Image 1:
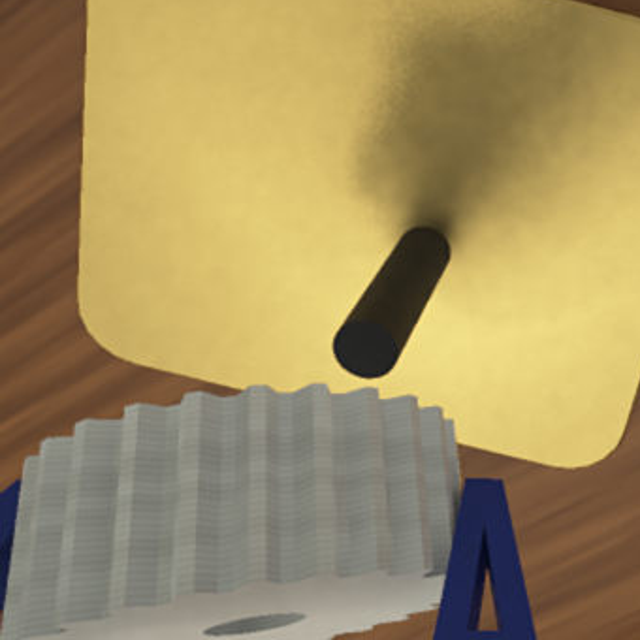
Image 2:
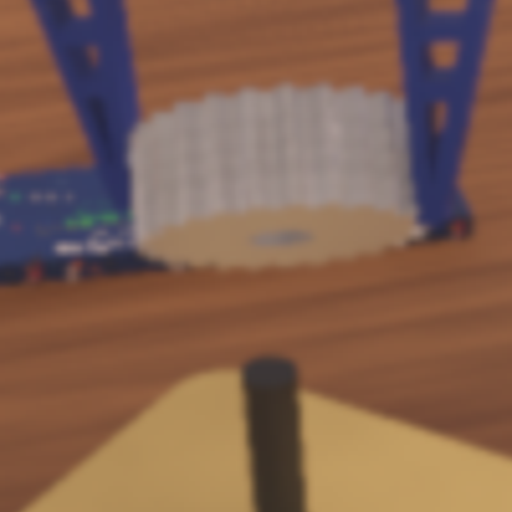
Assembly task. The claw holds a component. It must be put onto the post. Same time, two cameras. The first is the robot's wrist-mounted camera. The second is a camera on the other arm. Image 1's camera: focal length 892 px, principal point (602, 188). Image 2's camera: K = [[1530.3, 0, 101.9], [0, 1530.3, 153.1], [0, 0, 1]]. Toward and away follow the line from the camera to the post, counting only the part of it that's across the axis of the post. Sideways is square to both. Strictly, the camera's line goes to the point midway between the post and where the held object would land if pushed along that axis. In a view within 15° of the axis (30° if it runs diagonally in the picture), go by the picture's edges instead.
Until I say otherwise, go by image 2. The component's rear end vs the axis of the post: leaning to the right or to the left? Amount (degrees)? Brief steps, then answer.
Leading end at (281, 238)
10 mm back along its center line: (276, 178)
If it were straight, that would be at (277, 182)
The difference has a component of 0.1 px to the left
At about 6.29 px/mm, that's 0.1 / 6.29 = 0.0 mm
Its rear end leans asin(0.0 / 10) = 0° that way
Final answer: 0°
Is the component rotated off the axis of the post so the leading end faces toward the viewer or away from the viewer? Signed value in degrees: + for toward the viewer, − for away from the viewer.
+41
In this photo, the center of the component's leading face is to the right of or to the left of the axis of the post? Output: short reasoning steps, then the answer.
Leading end at (281, 238), post at (269, 371)
Gap along the axis ≈ 26.9 mm
Pushed straight on, it lands at (291, 379)
Its miss has a component of 21.7 px to the right
Scale that way ≈ 5.96 px/mm
Offset = 21.7 / 5.96 = 3.6 mm
Final answer: right
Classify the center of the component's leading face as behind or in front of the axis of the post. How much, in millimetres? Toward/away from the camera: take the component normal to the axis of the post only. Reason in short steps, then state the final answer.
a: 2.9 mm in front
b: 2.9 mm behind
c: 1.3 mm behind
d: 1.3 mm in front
Image 2: leading end at (281, 238), post at (269, 371)
Image 1: leading end at (256, 458), post at (365, 350)
Let g be the gap along the axis, d the offset away from image 2's camera, and s the offset to the right in image 2
s ≈ 3.6 mm
In image 2 it looks 20.9 mm out along the axis: 0.84 g + 0.55 d = 20.9
In image 1 it looks -4.5 mm across the axis (right is positive): 0.8 d - 0.6 s = -4.5
Solving: g = 26.8 mm, d = -2.9 mm
Final answer: a
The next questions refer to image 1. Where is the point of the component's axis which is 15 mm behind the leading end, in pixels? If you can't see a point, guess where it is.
(255, 593)
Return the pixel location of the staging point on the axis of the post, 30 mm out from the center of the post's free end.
(284, 486)
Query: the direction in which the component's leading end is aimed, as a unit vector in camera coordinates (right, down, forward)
[-0.19, -0.84, 0.51]
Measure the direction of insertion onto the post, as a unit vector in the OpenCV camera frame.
[0.06, -0.35, 0.93]
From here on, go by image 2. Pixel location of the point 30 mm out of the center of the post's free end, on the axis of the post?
(256, 214)
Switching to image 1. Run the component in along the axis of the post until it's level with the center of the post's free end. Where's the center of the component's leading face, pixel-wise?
(334, 341)
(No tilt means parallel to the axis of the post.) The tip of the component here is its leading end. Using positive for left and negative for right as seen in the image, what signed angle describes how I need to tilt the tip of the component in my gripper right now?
-32°
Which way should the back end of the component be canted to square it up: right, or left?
It should be canted left.
